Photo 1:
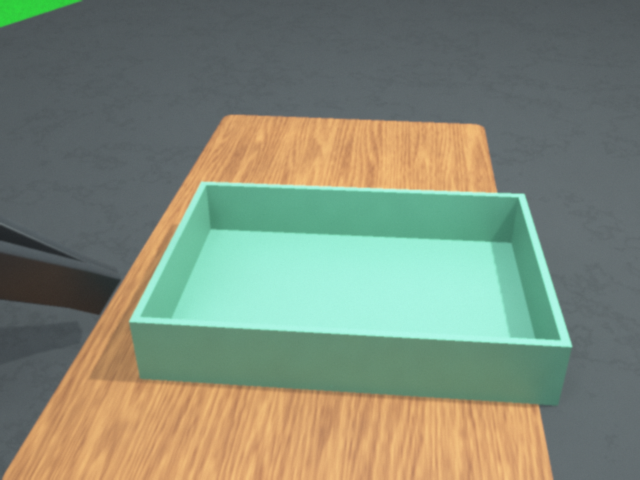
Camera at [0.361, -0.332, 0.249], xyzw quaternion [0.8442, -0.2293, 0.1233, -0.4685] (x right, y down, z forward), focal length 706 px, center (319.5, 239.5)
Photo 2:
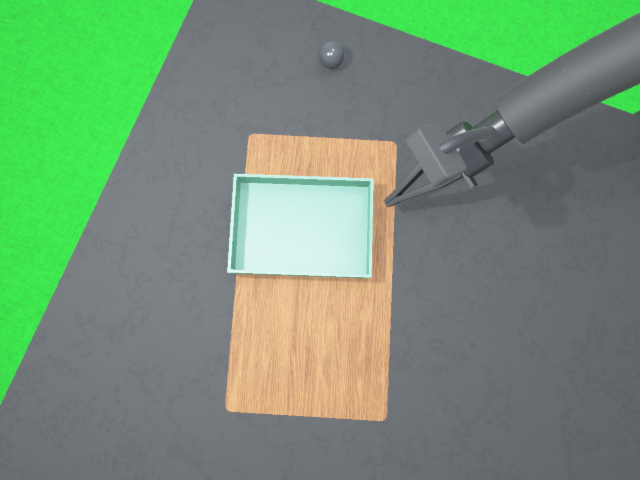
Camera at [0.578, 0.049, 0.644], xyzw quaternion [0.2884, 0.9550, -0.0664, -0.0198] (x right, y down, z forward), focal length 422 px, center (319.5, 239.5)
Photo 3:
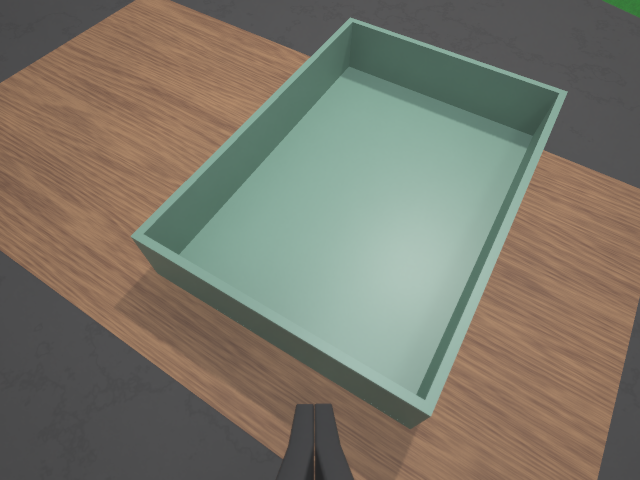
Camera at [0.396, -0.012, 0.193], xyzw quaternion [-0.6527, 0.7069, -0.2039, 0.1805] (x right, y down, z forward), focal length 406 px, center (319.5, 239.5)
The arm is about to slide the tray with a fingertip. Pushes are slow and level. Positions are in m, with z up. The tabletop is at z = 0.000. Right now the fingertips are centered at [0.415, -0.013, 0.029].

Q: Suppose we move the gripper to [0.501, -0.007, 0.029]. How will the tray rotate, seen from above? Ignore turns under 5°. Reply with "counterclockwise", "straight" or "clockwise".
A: clockwise

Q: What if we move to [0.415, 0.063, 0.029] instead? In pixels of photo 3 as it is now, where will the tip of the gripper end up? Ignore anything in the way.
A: [105, 447]

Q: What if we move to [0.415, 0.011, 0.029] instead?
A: [249, 435]

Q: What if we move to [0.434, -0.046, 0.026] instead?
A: [392, 369]

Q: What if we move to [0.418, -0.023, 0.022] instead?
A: [338, 418]

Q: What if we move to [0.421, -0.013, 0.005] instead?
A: [313, 420]

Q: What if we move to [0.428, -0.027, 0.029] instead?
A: [348, 389]

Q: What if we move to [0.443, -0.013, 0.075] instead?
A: [307, 308]
